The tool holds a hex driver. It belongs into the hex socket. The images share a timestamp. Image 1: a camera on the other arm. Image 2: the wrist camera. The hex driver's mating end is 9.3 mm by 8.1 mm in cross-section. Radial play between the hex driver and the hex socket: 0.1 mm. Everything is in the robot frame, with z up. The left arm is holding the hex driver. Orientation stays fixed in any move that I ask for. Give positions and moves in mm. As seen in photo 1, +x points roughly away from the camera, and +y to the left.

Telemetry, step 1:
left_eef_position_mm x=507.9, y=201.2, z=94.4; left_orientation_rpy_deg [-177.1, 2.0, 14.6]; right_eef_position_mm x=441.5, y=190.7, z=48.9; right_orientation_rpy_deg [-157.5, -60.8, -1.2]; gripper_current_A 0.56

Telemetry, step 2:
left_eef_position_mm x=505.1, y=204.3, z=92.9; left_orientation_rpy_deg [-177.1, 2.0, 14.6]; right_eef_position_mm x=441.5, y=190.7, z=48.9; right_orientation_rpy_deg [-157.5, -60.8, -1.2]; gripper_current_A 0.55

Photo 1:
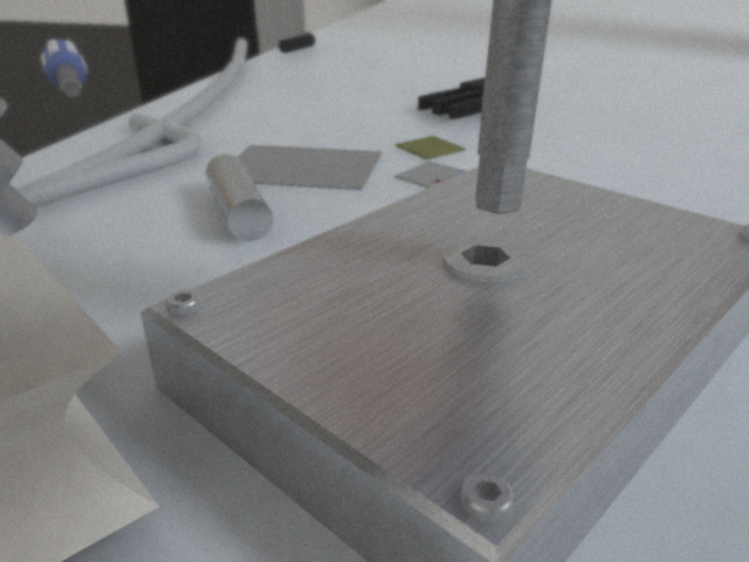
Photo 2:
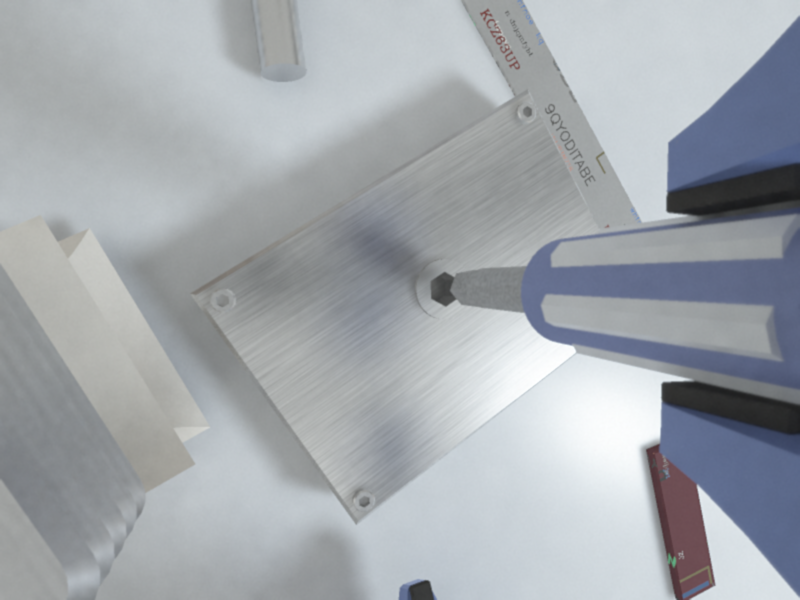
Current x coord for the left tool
505.1 mm
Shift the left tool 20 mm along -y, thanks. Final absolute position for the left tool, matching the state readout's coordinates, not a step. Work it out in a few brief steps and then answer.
Now at x=505.1, y=204.3, z=92.9
Move by x=0.0, y=-20.0, z=0.0
x: 505.1 + 0.0 = 505.1
y: 204.3 - 20.0 = 184.3
z: 92.9 + 0.0 = 92.9
So: x=505.1, y=184.3, z=92.9
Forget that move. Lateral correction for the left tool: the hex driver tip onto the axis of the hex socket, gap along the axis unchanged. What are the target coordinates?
x=503.9, y=205.9, z=92.9
